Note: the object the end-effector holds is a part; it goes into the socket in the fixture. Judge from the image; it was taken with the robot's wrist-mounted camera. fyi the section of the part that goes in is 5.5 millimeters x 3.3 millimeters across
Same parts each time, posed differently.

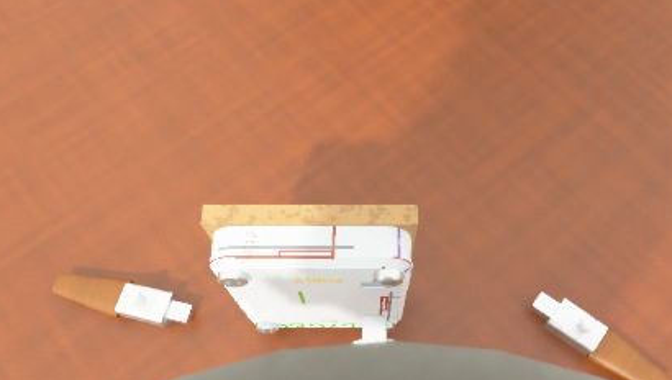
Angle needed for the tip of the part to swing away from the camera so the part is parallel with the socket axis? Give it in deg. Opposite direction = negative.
+1
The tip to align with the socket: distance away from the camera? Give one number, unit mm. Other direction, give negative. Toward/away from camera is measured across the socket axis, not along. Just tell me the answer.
-6.1
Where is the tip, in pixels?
(373, 317)

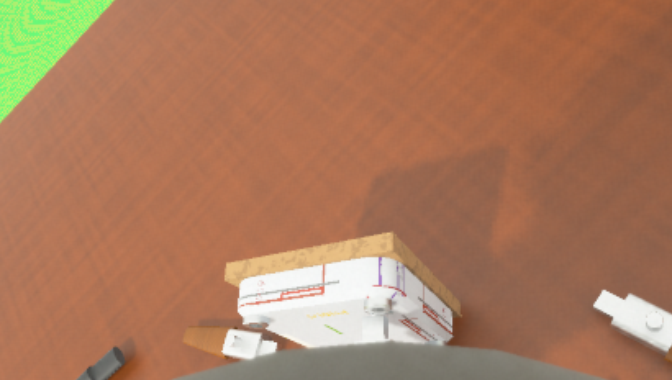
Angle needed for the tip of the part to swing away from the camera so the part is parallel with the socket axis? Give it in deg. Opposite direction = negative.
+1
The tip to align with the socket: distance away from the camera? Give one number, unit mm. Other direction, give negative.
+2.2
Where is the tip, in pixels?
(375, 317)

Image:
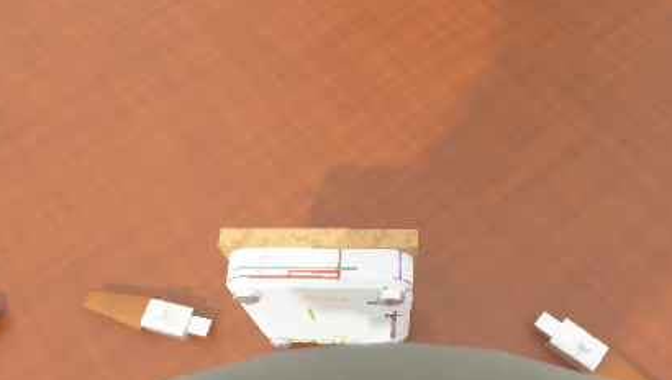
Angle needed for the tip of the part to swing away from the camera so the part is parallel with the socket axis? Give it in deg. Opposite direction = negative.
-3
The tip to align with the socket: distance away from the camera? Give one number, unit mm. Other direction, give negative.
+0.4
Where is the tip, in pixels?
(382, 319)

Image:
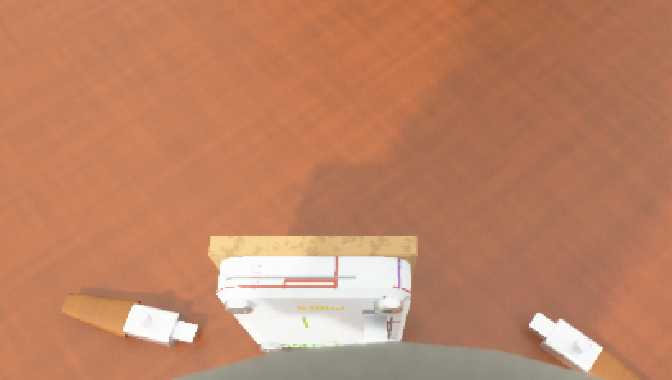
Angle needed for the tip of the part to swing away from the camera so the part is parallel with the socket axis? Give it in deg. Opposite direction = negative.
0
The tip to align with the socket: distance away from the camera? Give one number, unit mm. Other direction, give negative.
0.0
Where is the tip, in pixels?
(375, 317)

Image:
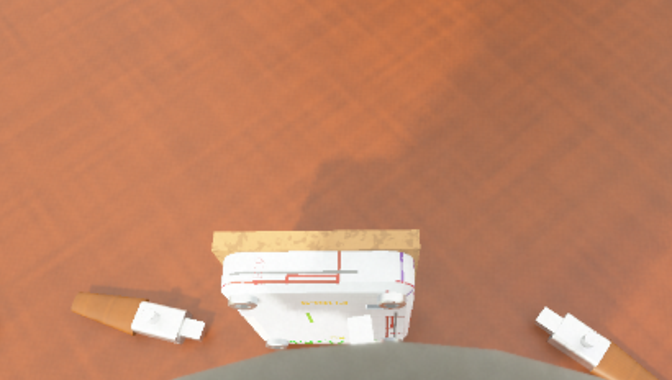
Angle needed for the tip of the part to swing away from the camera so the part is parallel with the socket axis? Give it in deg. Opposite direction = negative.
+7
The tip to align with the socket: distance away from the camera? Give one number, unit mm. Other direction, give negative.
+3.2
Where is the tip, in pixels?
(358, 317)
